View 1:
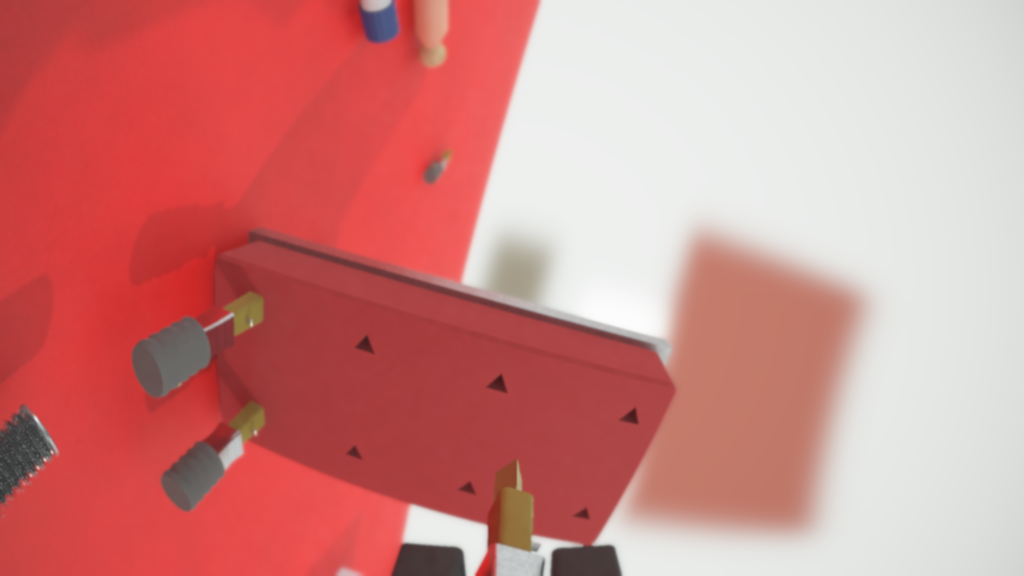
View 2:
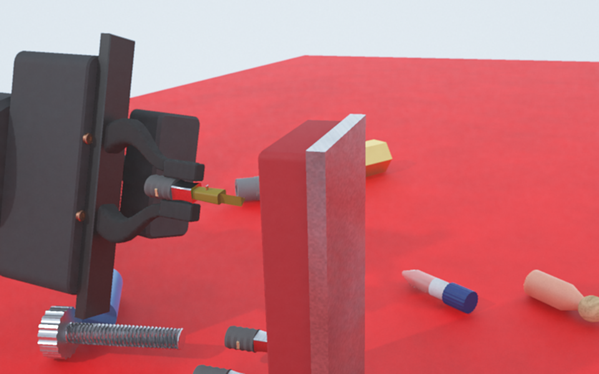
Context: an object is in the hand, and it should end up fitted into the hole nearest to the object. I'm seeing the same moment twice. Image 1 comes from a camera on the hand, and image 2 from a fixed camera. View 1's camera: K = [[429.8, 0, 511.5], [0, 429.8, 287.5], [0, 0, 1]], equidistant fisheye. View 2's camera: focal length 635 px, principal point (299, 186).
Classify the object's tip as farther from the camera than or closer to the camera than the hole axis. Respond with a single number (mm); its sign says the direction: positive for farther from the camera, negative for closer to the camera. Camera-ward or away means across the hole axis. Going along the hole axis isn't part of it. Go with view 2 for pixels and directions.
-2.1
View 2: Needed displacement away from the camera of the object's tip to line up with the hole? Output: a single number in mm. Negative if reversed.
2.1
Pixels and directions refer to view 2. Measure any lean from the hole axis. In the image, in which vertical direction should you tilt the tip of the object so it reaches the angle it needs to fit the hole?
Up
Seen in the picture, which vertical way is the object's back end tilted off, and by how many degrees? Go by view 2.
Up, 4.3°
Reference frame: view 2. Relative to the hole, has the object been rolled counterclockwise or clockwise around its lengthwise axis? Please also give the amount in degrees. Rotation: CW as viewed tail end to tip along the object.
5.7° clockwise
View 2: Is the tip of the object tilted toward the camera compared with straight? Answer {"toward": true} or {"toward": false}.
{"toward": true}
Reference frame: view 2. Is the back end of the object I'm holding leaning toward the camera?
No.
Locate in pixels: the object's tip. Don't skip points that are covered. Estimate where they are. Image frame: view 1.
(511, 469)
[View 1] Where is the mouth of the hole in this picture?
(498, 384)
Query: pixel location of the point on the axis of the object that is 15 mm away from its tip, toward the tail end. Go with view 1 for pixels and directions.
(509, 532)
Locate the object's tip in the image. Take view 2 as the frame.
(242, 200)
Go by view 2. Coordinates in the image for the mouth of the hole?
(302, 216)
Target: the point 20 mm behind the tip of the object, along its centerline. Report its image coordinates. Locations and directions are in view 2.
(201, 193)
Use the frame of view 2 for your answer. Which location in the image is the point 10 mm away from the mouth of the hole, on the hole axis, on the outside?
(278, 214)
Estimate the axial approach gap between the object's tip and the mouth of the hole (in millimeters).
25.0
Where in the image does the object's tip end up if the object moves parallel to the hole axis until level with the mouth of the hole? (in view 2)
(301, 205)
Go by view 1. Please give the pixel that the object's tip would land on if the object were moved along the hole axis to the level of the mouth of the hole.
(521, 392)
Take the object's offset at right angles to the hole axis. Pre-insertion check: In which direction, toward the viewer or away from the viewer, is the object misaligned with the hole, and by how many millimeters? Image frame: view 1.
Away from the viewer, 0.9 mm
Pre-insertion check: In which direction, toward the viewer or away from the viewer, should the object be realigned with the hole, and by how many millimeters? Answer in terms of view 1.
Toward the viewer, 0.9 mm
